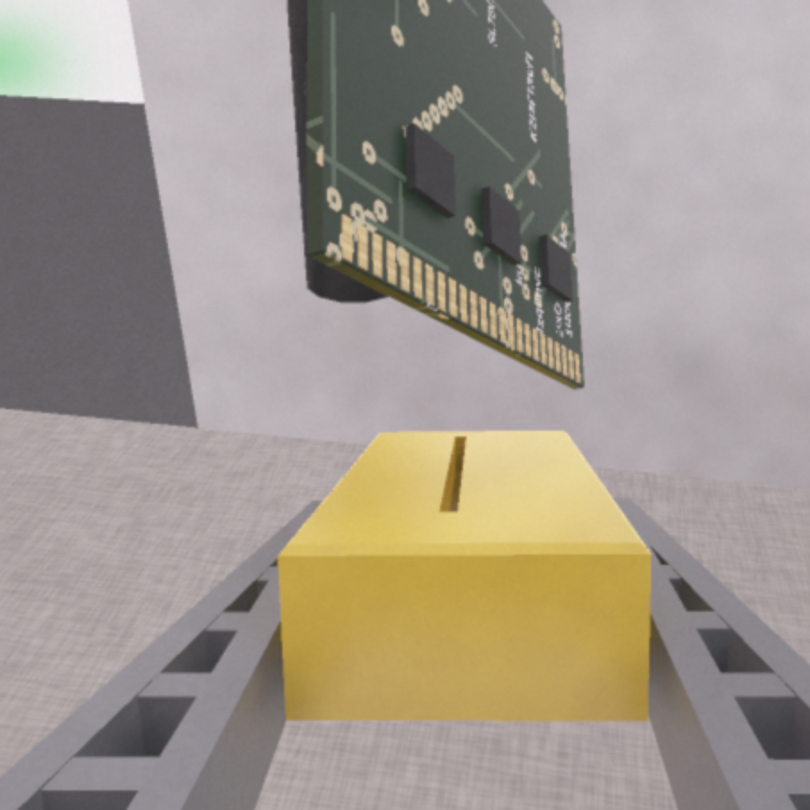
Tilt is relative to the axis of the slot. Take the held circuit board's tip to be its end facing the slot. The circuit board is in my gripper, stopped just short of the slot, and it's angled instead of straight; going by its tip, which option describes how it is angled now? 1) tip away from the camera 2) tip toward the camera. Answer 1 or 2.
2
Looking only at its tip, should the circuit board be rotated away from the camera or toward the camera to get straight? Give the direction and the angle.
Away from the camera, 20°
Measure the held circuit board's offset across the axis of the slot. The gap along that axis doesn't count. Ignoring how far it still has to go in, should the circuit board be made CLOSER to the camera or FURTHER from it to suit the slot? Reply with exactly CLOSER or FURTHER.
FURTHER
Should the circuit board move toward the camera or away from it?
away
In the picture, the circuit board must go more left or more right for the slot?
More left
